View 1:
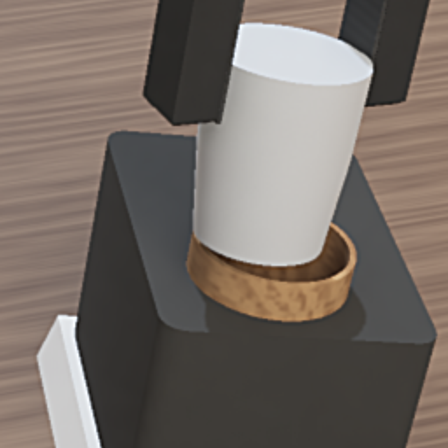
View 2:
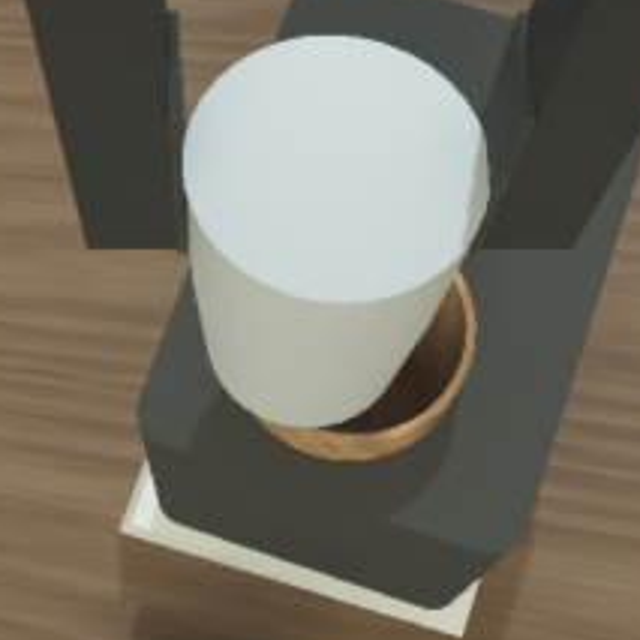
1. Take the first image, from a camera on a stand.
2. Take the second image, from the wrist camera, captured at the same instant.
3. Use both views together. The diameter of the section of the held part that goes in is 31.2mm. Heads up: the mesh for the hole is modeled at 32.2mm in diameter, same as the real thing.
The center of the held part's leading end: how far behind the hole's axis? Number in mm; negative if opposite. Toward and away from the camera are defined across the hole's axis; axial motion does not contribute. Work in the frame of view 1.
-7.0
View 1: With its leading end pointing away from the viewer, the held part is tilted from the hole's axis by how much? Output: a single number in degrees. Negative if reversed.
-5.9
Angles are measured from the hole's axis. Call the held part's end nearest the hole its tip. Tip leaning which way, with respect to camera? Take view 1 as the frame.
Toward the camera.
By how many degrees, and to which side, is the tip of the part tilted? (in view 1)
2.0° to the right
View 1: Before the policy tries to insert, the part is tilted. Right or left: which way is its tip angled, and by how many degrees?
Right, 2.0 degrees
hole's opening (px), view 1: (275, 241)
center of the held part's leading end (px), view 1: (257, 237)
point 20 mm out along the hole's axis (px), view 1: (294, 157)
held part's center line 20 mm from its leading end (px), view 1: (273, 147)
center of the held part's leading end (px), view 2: (303, 337)
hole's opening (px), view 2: (353, 325)
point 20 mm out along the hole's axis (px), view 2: (368, 265)
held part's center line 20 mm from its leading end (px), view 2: (318, 261)
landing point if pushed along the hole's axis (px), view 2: (302, 347)
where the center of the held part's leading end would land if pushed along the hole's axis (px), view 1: (253, 253)
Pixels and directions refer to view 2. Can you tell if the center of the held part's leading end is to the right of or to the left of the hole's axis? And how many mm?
6.4 mm left
